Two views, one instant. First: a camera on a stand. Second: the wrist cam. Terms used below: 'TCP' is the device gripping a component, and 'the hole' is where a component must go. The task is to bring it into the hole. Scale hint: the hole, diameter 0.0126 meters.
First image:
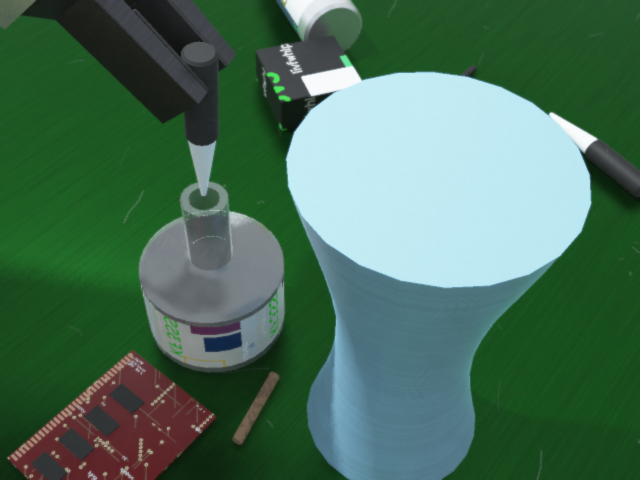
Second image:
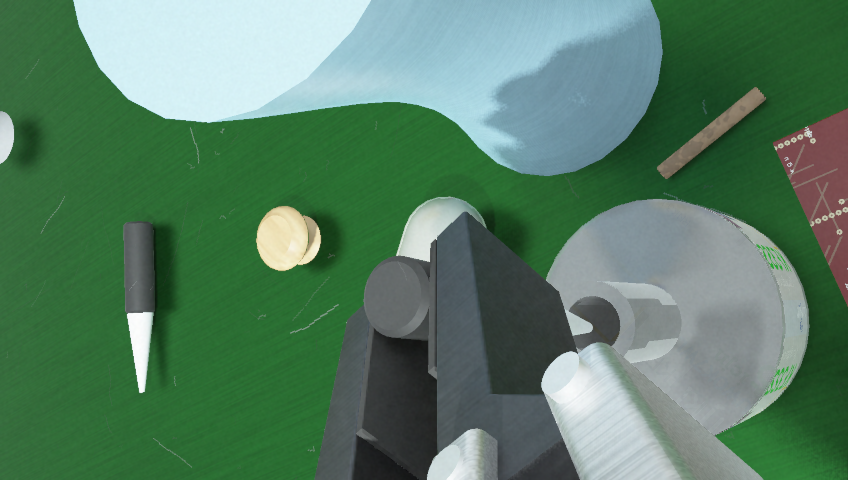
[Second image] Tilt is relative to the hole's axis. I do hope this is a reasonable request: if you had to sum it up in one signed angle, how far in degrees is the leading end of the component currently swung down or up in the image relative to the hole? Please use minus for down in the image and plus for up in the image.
-5°
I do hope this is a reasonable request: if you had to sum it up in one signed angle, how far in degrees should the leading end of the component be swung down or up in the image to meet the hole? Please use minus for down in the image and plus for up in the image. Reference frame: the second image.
+5°
